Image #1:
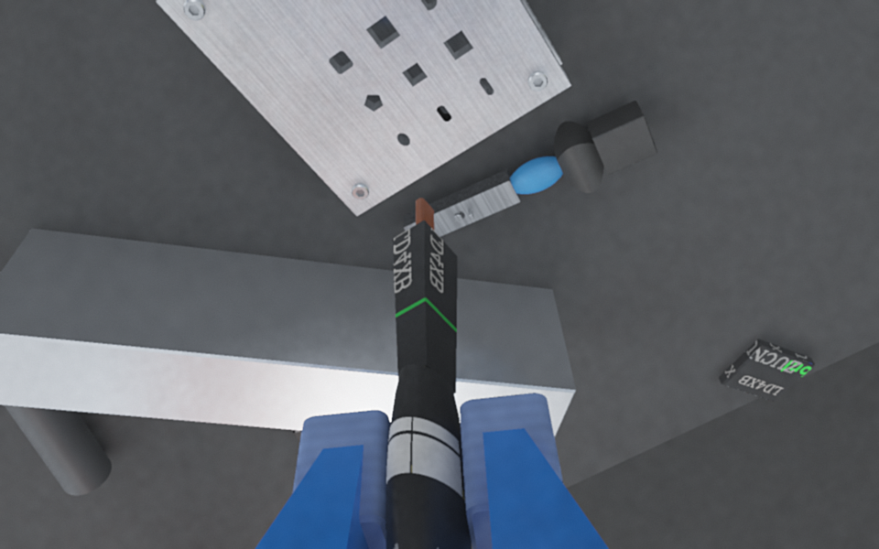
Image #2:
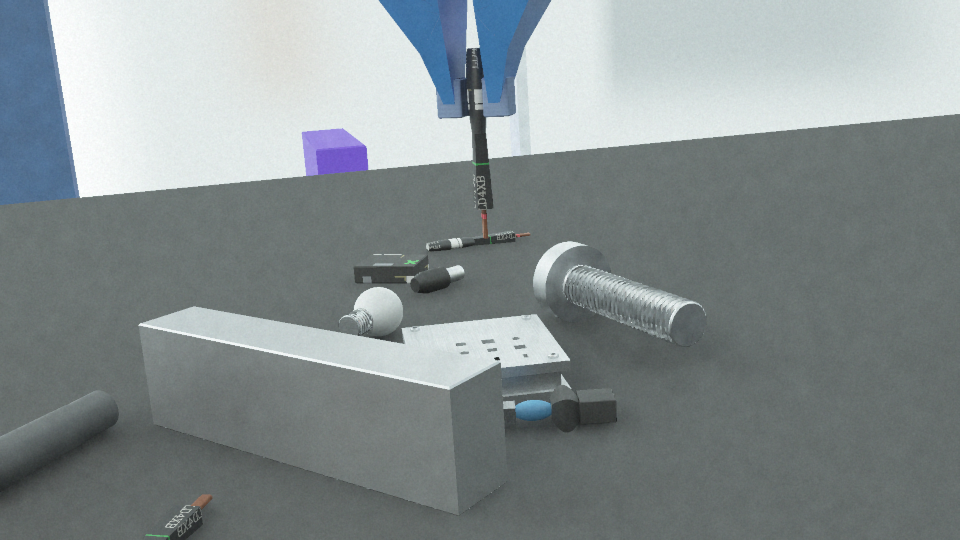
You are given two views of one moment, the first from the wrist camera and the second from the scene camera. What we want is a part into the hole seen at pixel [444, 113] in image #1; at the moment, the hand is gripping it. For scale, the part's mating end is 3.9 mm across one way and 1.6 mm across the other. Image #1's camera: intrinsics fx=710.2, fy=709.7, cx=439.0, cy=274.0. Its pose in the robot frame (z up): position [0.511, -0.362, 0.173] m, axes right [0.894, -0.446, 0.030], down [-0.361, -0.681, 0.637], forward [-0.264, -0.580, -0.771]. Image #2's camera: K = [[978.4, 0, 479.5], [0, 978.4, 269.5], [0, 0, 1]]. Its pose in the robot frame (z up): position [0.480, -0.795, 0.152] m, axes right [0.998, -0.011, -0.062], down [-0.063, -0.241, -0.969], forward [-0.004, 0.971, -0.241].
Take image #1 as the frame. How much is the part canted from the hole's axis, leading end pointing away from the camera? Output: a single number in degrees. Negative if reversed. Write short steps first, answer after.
If it were straight, the part would be seen about 34° from end-on
It's seen about 34° from end-on
Its back end leans 34 - 34 = 0°
Answer: 0

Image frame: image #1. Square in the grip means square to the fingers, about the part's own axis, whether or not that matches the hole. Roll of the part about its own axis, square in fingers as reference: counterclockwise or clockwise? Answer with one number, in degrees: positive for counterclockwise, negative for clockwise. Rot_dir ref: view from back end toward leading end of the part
29

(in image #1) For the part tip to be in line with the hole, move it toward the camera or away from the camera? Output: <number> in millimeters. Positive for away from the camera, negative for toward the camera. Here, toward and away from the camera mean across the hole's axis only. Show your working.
Image #1: leading end at (424, 206), hole at (444, 113)
Image #2: leading end at (485, 237), hole at (497, 358)
Let g be the gap along the axis, d the offset away from image #1's camera, and s the offset to the right in image #1
s ≈ -4.7 mm
In image #1 it looks 15.1 mm out along the axis: 0.45 g + 0.89 d + 0.03 s = 15.1
In image #2 it looks 47.2 mm out along the axis: 0.94 g - 0.3 d - 0.13 s = 47.2
Solving: g = 47.4 mm, d = -6.8 mm
Answer: 6.8

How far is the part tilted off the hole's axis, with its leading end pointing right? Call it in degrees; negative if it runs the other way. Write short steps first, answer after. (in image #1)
Leading end at (424, 206)
50 mm back along its center line: (428, 447)
If it were straight, that would be at (430, 449)
The difference has a component of 2.4 px left
At about 8.65 px/mm, that's 2.4 / 8.65 = 0.3 mm
Its back end leans asin(0.3 / 50) = 0° that way
Answer: 0
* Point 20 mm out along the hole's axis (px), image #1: (447, 158)
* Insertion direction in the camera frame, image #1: [-0.03, -0.64, 0.77]
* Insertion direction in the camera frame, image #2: [0.06, 0.97, 0.24]
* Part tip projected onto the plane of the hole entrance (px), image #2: (492, 352)
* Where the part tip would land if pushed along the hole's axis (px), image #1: (421, 86)
